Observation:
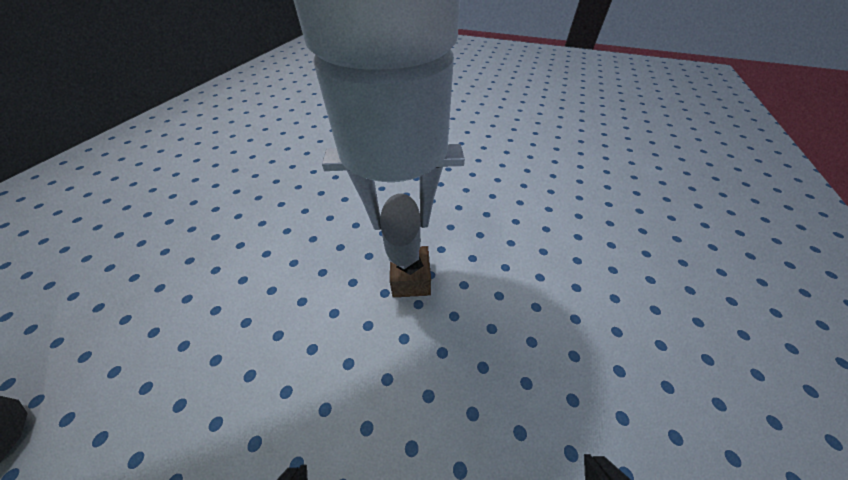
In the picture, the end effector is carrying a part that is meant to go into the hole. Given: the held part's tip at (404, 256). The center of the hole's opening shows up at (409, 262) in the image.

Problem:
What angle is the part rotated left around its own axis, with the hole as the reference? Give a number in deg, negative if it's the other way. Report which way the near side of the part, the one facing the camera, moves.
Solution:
0

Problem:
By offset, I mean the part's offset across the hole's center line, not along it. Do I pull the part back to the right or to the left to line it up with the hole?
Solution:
right

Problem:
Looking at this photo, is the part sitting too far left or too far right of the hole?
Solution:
It's sitting too far left.

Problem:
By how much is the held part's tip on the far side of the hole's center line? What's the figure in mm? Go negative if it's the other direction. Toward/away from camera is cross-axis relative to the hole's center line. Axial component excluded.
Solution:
-12

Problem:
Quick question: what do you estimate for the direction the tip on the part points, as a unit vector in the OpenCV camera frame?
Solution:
[0.00, 0.64, 0.77]

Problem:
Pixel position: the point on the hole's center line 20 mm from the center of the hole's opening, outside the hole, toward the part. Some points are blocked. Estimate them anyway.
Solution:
(408, 251)

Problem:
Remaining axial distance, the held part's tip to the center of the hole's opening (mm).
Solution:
27 mm

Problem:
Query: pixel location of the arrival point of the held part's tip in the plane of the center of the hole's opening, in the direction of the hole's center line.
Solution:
(405, 273)

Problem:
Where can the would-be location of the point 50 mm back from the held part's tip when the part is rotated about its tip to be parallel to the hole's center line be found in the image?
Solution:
(400, 219)
